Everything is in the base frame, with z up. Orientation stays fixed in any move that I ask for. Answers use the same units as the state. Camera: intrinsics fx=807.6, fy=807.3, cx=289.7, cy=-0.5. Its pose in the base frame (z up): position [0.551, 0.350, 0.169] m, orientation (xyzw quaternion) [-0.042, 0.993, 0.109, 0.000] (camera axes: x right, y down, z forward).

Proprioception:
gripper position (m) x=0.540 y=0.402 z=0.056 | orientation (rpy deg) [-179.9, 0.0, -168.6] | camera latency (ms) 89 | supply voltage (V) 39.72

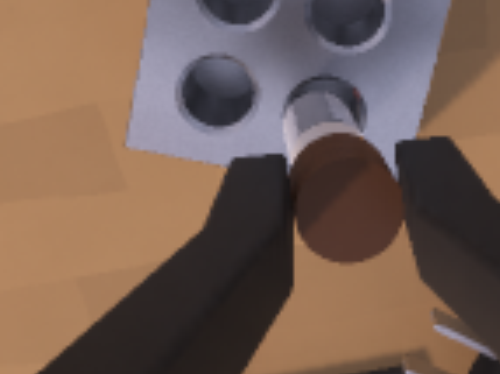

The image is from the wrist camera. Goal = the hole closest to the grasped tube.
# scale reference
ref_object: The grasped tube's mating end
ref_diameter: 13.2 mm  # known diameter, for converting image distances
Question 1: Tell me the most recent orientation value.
[-179.9, 0.0, -168.6]
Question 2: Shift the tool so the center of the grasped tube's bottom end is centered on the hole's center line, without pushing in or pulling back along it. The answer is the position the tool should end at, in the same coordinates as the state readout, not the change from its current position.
x=0.539 y=0.401 z=0.056
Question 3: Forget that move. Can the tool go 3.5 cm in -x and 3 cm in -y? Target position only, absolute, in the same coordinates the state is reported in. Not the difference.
x=0.505 y=0.372 z=0.056
